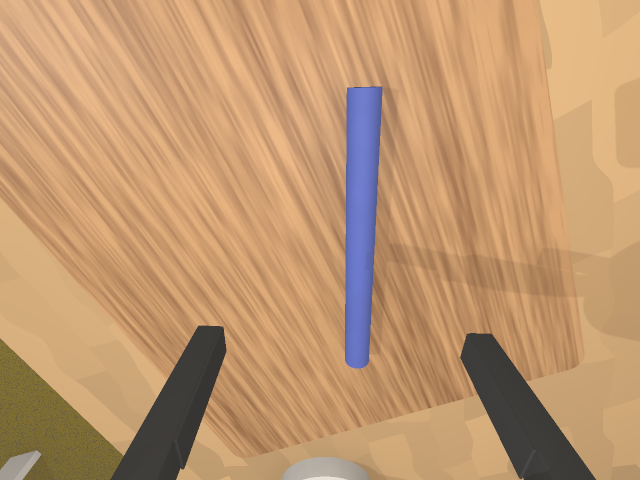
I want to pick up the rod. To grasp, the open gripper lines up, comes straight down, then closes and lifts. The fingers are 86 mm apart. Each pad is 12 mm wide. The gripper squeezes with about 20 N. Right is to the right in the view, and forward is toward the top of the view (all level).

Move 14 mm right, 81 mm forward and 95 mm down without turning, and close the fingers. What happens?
It's held firmly, and lifts cleanly.

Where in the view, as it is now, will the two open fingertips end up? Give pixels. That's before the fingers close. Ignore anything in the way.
(281, 86) and (449, 91)
